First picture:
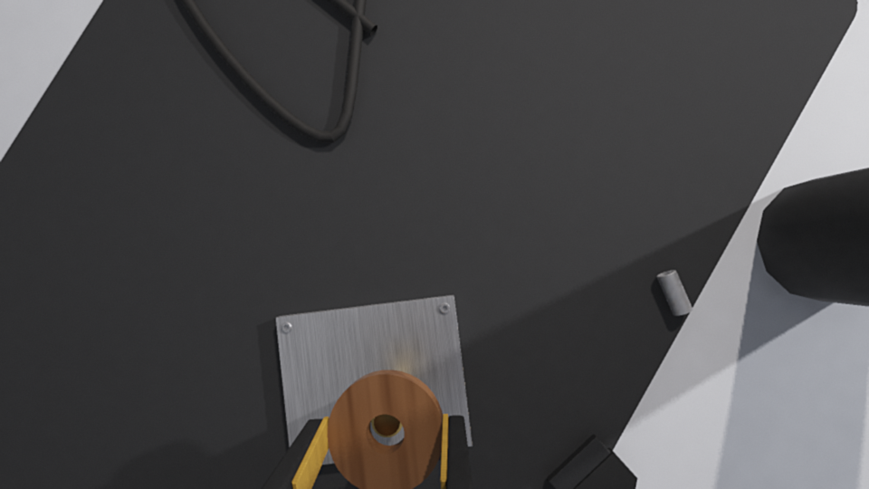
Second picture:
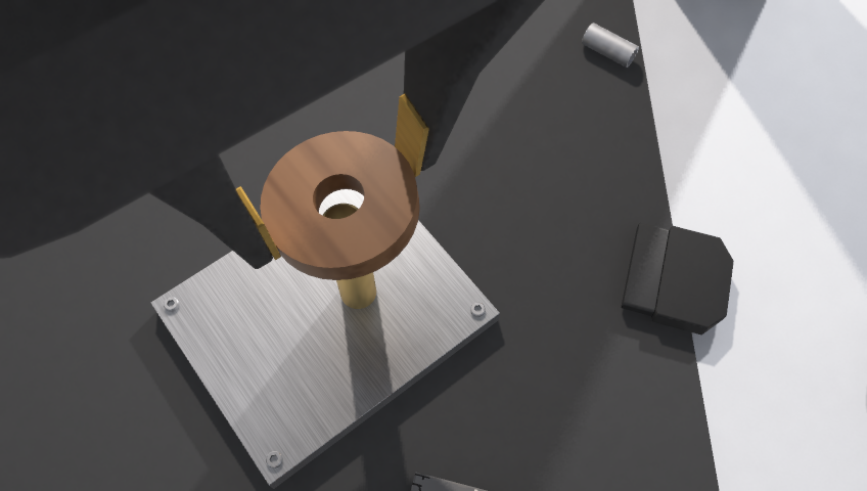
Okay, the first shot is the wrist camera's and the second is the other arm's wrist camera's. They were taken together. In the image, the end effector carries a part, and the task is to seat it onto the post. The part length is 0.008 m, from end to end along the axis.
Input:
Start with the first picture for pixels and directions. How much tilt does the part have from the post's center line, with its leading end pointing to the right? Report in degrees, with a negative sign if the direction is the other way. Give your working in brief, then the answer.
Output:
Leading end at (388, 426)
10 mm back along its center line: (384, 436)
If it were straight, that would be at (385, 436)
The difference has a component of 1.8 px to the left
At about 2.77 px/mm, that's 1.8 / 2.77 = 0.6 mm
Its tail end leans asin(0.6 / 10) = 3° that way, so its leading end points to the right
Answer: 3
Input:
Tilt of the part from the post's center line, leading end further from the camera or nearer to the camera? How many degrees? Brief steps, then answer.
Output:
Leading end at (388, 426)
10 mm back along its center line: (384, 436)
If it were straight, that would be at (385, 436)
The difference has a component of 0.5 px nearer to the camera
At about 2.82 px/mm, that's 0.5 / 2.82 = 0.2 mm
Its tail end leans asin(0.2 / 10) = 1° that way, so its leading end points further from the camera
Answer: further, 1°
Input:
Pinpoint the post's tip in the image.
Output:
(386, 422)
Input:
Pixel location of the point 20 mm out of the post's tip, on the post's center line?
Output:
(380, 443)
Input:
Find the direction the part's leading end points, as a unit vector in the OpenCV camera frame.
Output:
[0.06, 0.07, 1.00]
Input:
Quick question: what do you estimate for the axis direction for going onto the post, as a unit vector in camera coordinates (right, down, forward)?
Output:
[0.00, 0.04, 1.00]
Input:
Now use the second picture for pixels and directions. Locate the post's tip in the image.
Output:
(341, 220)
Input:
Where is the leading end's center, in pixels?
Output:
(343, 210)
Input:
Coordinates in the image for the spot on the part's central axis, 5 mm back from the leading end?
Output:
(340, 202)
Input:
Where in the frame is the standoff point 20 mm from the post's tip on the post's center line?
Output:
(333, 183)
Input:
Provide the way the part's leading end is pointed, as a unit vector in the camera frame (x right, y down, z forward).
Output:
[0.07, 0.45, 0.89]
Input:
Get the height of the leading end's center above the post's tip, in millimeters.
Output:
4.2 mm
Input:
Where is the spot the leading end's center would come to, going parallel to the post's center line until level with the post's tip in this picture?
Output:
(345, 218)
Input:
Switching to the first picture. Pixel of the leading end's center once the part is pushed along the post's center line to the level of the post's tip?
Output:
(389, 422)
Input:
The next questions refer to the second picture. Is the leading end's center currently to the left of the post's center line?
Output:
no
